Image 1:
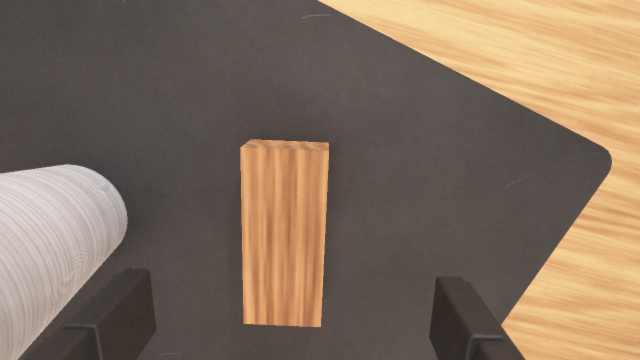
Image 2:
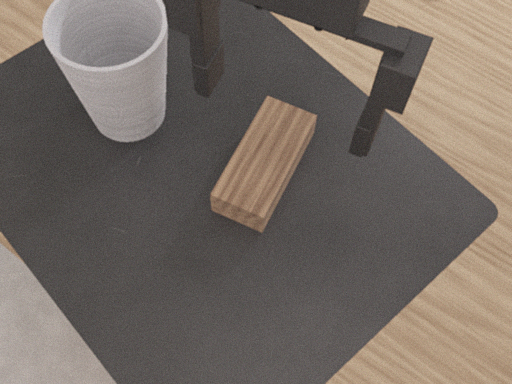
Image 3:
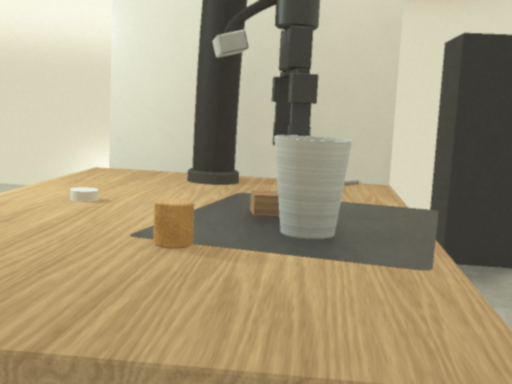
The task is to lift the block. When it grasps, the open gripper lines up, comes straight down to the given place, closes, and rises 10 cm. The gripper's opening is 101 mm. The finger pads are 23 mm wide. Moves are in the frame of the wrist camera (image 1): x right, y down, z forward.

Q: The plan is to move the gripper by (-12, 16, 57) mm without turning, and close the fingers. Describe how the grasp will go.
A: The fingers miss it, and close on air.

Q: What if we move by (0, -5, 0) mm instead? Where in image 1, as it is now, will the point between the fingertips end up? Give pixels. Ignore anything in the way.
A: (292, 289)

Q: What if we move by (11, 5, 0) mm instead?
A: (322, 318)

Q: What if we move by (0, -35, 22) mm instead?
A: (296, 203)
